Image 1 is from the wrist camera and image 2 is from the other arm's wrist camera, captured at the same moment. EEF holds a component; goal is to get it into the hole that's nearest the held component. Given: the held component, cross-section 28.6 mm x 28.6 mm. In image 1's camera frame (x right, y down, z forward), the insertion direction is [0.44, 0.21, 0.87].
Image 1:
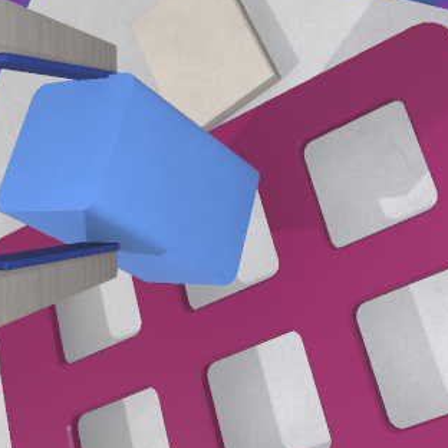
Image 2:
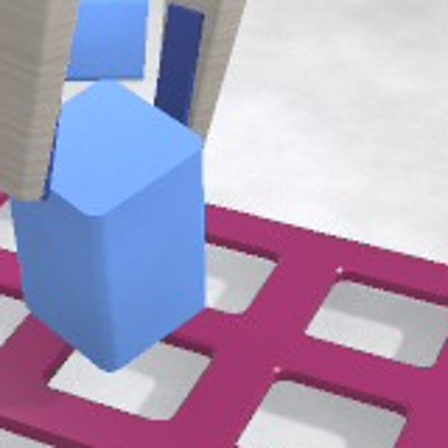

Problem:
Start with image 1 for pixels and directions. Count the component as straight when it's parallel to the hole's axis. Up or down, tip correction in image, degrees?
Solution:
Up 11.7°
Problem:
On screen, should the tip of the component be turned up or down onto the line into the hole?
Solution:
up
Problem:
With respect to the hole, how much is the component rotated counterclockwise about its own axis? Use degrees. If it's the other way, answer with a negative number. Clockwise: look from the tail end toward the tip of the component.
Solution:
-23.9
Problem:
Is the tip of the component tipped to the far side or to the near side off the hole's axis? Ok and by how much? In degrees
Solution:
8.2° to the near side
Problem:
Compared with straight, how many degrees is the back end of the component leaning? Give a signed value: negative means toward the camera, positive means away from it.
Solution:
+8.2°
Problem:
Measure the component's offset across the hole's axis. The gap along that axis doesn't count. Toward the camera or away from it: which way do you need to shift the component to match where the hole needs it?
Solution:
Away
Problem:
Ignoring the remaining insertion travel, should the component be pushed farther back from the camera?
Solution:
Yes.
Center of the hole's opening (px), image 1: (216, 239)
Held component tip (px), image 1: (199, 225)
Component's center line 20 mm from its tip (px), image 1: (144, 191)
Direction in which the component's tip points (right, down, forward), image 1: [0.50, 0.42, 0.76]
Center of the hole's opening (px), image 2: (130, 363)
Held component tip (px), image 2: (114, 301)
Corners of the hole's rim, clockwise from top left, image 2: (97, 310), (218, 346), (167, 421), (39, 381)
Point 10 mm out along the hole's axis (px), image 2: (132, 325)
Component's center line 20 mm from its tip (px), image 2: (108, 234)
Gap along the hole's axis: 14.5 mm
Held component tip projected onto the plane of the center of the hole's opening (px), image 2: (111, 357)
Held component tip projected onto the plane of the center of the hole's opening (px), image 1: (231, 233)
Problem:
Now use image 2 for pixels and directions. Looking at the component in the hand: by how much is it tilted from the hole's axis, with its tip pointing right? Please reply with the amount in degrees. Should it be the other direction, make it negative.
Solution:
5.2
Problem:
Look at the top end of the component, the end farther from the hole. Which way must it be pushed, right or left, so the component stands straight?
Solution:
Right
